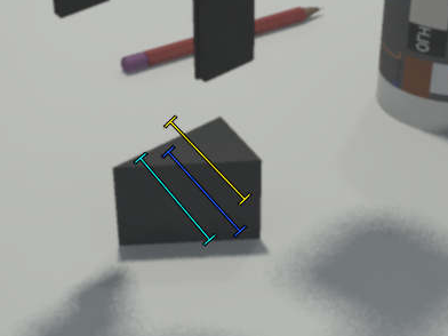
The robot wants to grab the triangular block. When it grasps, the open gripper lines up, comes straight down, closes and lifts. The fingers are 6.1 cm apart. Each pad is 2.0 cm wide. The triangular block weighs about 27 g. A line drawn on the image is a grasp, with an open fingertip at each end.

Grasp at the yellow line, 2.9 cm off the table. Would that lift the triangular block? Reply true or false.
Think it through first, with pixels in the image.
Open fingertips: (170, 121) and (244, 199)
Way in: clear.
The fingers overlap it by 0.5 cm from their tips.
Width at the pads: 3.1 cm
Once gripped, the pads press on it about 20° from head-on.
Weight: about 27 g
Center of mass: (199, 186), 0.3 cm horizontally from the middle of where it's gripped
The pads can hold that.
Answer: true
